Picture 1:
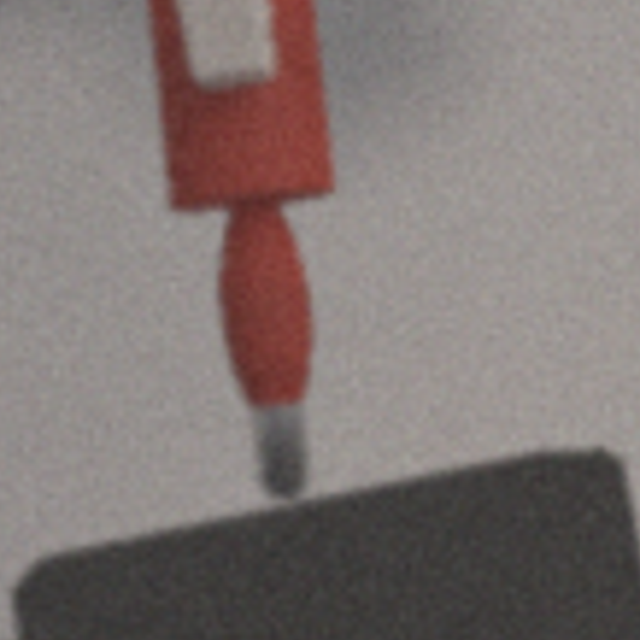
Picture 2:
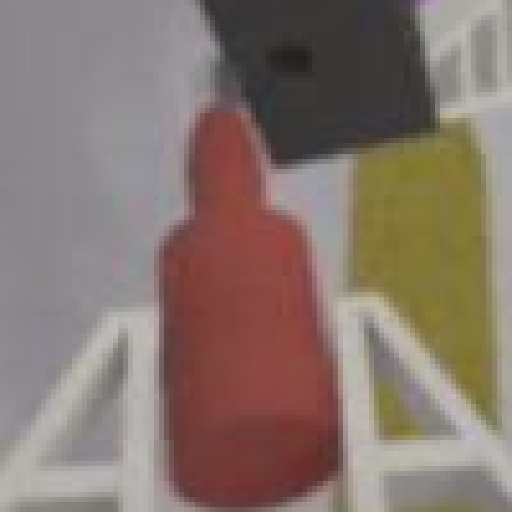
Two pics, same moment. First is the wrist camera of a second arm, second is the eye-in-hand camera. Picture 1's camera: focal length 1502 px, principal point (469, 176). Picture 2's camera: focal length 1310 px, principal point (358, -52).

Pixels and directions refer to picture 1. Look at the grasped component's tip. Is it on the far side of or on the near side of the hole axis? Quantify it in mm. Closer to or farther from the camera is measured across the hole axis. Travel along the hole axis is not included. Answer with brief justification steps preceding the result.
Picture 1: tip at (286, 497), hole at (269, 510)
Picture 2: tip at (212, 68), hole at (290, 61)
Let g be the gap along the axis, d the offset away from picture 1's camera, and s the offset to the right in picture 1
s ≈ 1.3 mm
In picture 1 it looks 0.7 mm out along the axis: 1.0 g + 0.04 d = 0.7
In picture 2 it looks -7.1 mm across the axis (right is positive): -1.0 d - 0.09 s = -7.1
Solving: g = 0.4 mm, d = 7.0 mm
=> 7.0 mm to the far side

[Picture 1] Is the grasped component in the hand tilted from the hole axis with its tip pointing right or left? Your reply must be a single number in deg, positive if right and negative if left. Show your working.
Tip at (286, 497)
20 mm back along its center line: (255, 221)
If it were straight, that would be at (238, 225)
The difference has a component of 17.4 px right
At about 13.77 px/mm, that's 17.4 / 13.77 = 1.3 mm
Its tail end leans asin(1.3 / 20) = 4° that way, so its tip points left
=> -4

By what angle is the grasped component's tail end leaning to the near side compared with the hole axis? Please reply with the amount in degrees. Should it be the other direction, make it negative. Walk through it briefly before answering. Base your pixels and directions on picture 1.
If it were straight, the grasped component would be seen about 88° from end-on
It's seen about 85° from end-on
Its tail end leans 88 - 85 = 3° to the near side, so its tip points to the far side
=> +3
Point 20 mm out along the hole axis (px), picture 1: (218, 219)
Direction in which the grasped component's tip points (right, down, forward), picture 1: [0.13, 0.99, -0.10]
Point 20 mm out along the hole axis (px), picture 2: (309, 242)
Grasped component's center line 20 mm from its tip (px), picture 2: (232, 240)
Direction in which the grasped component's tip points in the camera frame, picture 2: [-0.16, -0.62, 0.77]
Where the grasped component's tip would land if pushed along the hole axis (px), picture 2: (212, 65)
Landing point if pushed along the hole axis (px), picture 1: (287, 502)
